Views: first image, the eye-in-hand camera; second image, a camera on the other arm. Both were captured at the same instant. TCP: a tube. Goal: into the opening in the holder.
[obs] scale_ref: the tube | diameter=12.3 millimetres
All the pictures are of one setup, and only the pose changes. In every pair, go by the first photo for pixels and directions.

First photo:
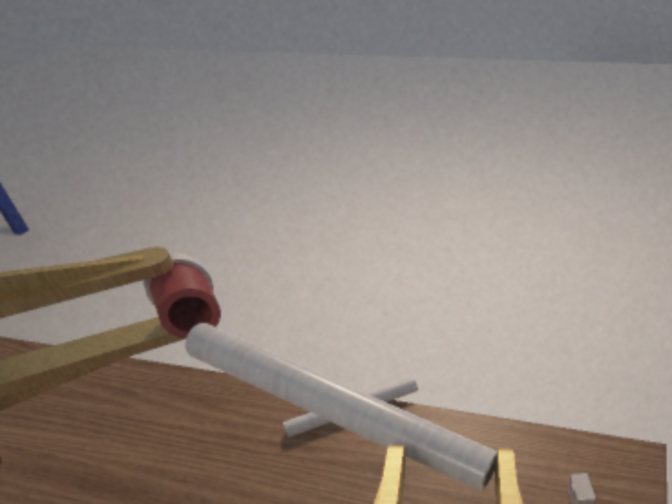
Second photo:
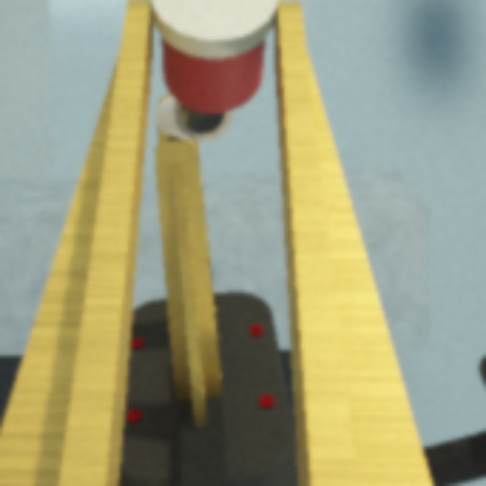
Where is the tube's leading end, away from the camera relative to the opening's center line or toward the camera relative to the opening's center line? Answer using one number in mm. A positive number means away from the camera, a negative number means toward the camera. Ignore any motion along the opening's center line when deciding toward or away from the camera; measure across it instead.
1.9

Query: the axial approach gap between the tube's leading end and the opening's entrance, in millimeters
13.8 mm

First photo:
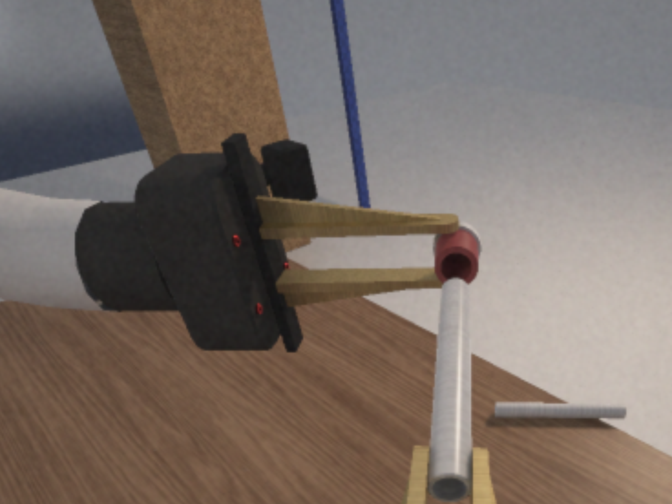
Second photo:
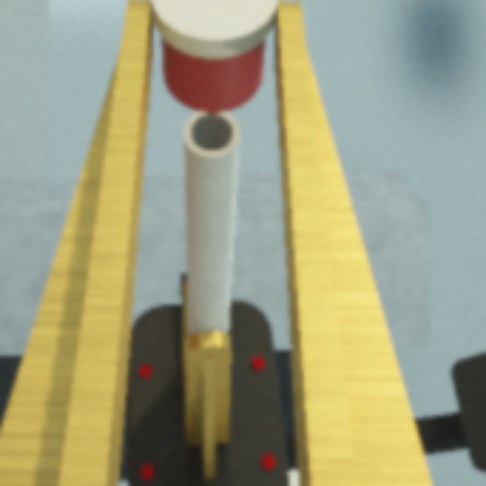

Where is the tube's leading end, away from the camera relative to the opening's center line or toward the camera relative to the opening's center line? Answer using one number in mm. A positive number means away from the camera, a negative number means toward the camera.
0.0

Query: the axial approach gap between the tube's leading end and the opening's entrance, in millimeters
22.0 mm

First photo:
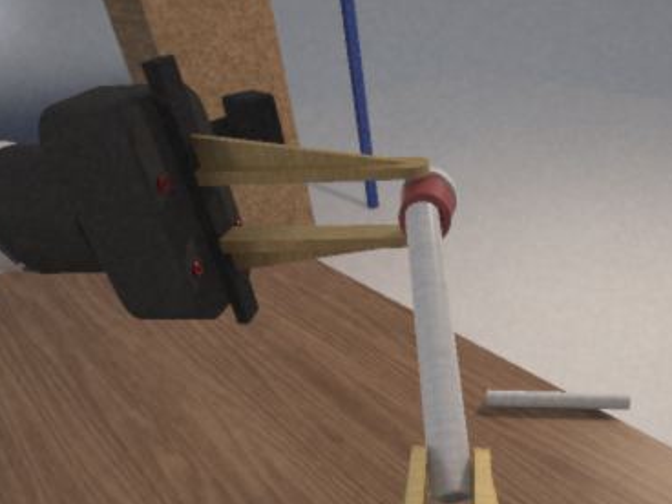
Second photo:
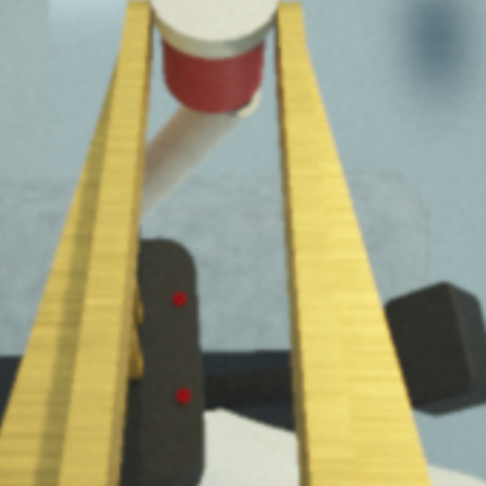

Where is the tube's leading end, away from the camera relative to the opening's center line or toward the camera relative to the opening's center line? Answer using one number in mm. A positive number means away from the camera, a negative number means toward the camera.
-3.9

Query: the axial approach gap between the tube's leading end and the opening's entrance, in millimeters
5.7 mm
